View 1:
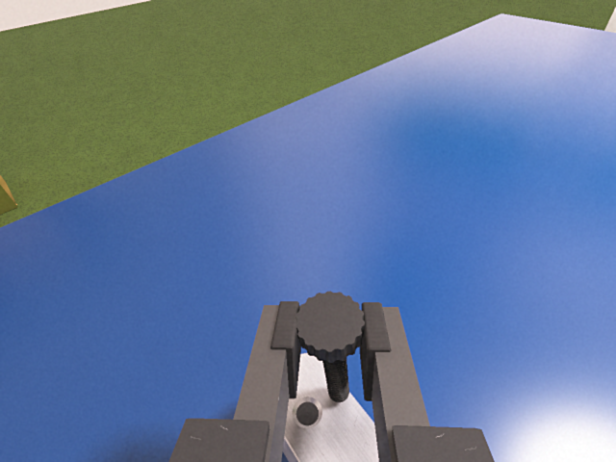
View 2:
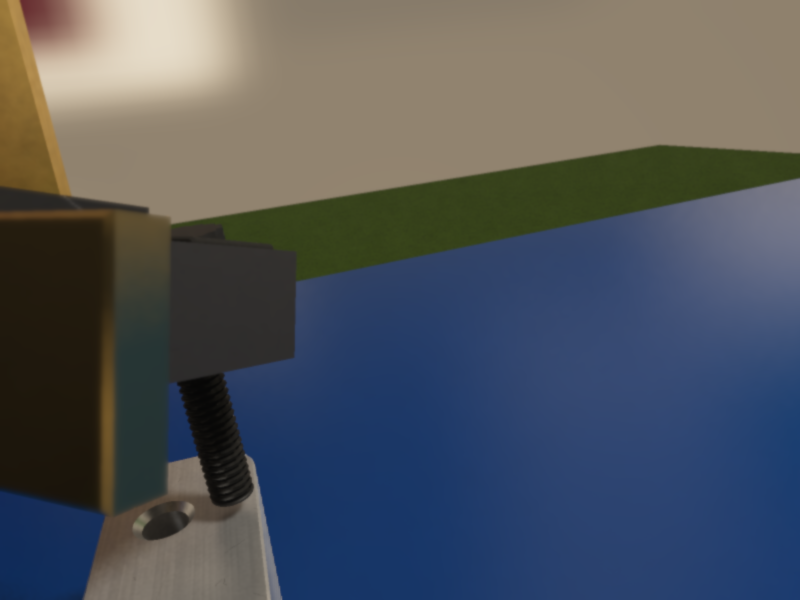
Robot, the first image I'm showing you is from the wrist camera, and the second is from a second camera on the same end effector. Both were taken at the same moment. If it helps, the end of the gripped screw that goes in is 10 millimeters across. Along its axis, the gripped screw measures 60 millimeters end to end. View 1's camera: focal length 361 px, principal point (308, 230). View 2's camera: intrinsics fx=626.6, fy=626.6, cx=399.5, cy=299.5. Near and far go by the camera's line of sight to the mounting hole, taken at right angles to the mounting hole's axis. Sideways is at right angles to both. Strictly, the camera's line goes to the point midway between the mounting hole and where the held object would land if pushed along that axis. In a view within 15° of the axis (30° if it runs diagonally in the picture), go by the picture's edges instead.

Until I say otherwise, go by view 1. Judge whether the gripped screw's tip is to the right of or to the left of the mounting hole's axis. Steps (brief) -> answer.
Tip at (338, 392), mounting hole at (307, 412)
Gap along the axis ≈ 3.9 mm
Pushed straight in, it lands at (338, 395)
Its miss has a component of 31.8 px right
Scale that way ≈ 2.18 px/mm
Offset = 31.8 / 2.18 = 14.6 mm
Answer: right

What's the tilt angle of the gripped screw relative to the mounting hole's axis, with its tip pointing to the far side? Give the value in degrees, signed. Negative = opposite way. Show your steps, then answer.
Tip at (338, 392)
50 mm back along its center line: (331, 334)
If it were straight, that would be at (341, 335)
The difference has a component of 1.3 px to the far side
At about 2.49 px/mm, that's 1.3 / 2.49 = 0.5 mm
Its upper end leans asin(0.5 / 50) = 1° that way, so its tip points to the near side
Answer: -1

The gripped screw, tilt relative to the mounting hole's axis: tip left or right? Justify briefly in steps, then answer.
Tip at (338, 392)
50 mm back along its center line: (331, 334)
If it were straight, that would be at (341, 335)
The difference has a component of 9.8 px left
At about 2.76 px/mm, that's 9.8 / 2.76 = 3.6 mm
Its upper end leans asin(3.6 / 50) = 4° that way, so its tip points right
Answer: right

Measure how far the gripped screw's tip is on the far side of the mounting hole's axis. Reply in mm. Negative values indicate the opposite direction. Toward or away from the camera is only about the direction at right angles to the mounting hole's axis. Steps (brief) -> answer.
View 1: tip at (338, 392), mounting hole at (307, 412)
View 2: tip at (233, 494), mounting hole at (164, 519)
Let g be the gap along the axis, d the offset away from view 1's camera, and s the offset to the right in view 1
s ≈ 14.6 mm
In view 1 it looks 6.3 mm out along the axis: 0.33 g + 0.94 d - 0.11 s = 6.3
In view 2 it looks 0.0 mm out along the axis: 0.84 g + 0.37 d - 0.4 s = 0.0
Solving: g = 3.8 mm, d = 7.1 mm
Answer: 7.1
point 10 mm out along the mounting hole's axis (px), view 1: (306, 403)
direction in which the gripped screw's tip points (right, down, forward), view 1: [0.11, 0.72, 0.68]
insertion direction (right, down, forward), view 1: [0.04, 0.72, 0.69]
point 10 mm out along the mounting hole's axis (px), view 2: (154, 482)
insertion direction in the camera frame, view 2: [0.10, 0.94, 0.32]
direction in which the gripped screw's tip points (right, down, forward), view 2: [0.16, 0.94, 0.29]
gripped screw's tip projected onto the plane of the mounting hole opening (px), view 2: (236, 508)
